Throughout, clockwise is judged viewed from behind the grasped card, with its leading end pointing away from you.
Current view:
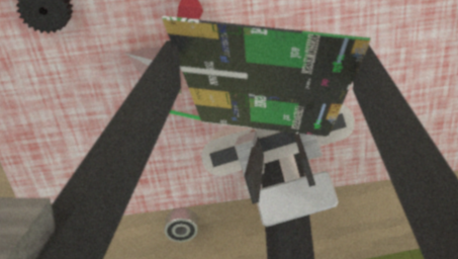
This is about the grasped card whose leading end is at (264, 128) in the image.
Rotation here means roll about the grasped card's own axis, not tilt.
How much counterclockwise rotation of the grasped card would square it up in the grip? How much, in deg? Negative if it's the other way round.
6
